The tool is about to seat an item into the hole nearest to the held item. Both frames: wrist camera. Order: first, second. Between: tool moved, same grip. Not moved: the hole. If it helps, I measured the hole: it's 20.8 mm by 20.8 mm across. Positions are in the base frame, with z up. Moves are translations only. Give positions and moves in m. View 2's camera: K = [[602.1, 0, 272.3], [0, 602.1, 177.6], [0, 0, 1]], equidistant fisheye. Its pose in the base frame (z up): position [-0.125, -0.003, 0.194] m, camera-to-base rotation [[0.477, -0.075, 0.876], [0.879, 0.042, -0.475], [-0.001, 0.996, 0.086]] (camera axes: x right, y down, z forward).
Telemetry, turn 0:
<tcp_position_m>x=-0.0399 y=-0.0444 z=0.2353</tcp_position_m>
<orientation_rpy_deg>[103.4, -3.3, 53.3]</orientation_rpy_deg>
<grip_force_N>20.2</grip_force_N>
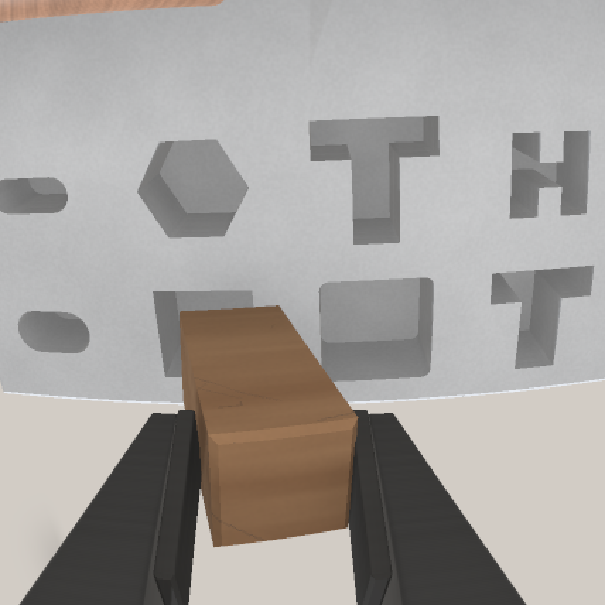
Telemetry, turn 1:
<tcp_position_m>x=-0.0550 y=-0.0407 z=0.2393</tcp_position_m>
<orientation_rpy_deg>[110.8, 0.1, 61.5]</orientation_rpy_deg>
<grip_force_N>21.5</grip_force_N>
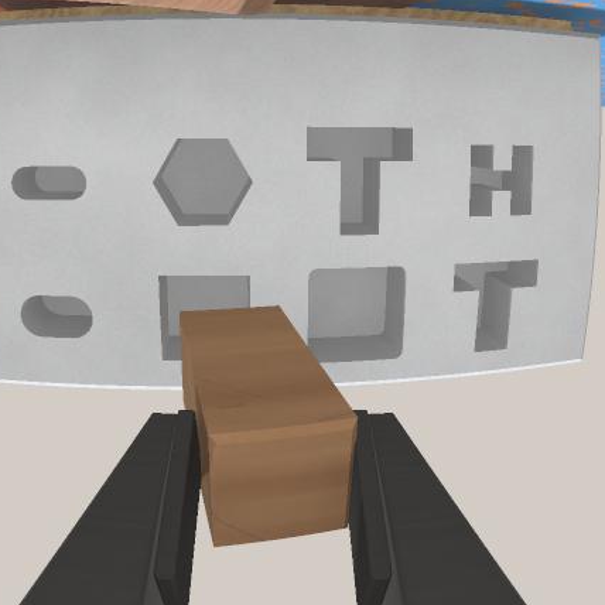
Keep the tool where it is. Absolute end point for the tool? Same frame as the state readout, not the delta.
x=-0.0550 y=-0.0407 z=0.2393
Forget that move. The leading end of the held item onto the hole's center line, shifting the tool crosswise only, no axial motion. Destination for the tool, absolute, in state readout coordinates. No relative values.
x=-0.0580 y=-0.0454 z=0.2384
